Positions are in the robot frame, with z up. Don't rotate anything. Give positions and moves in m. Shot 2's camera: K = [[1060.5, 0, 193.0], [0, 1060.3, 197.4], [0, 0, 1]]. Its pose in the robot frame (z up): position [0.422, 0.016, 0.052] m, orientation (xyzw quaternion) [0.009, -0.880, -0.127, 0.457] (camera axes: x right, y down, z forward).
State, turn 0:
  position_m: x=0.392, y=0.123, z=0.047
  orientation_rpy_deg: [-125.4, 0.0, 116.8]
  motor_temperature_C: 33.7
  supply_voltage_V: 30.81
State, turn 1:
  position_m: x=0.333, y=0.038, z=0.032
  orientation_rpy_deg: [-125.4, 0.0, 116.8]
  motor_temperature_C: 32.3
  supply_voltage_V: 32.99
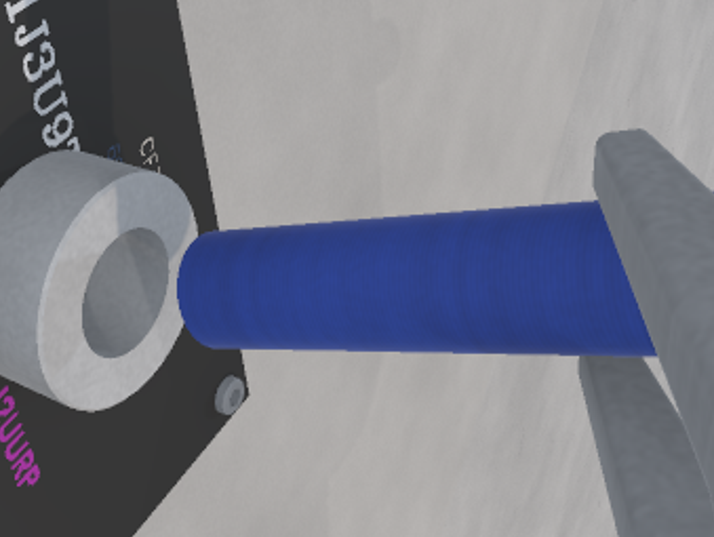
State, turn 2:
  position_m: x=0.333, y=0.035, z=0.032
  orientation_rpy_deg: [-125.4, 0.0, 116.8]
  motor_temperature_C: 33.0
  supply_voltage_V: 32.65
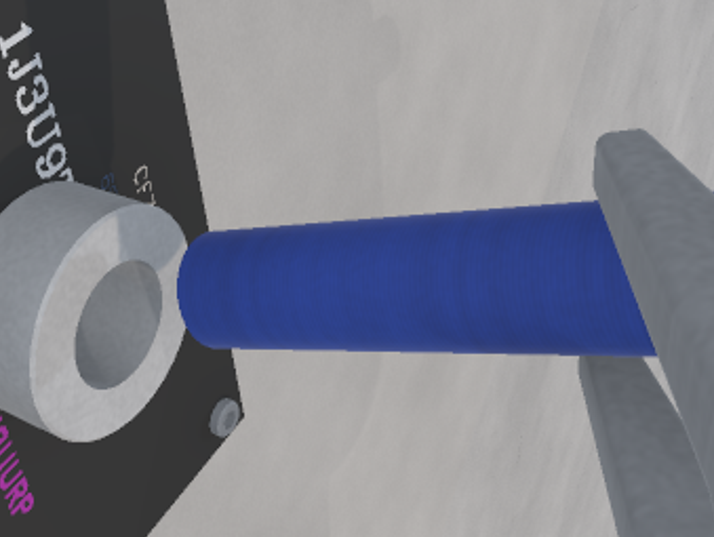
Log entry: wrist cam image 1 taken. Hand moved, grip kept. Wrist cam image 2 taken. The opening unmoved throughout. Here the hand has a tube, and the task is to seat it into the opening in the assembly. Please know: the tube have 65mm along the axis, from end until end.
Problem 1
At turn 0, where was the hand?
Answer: x=0.392, y=0.123, z=0.047
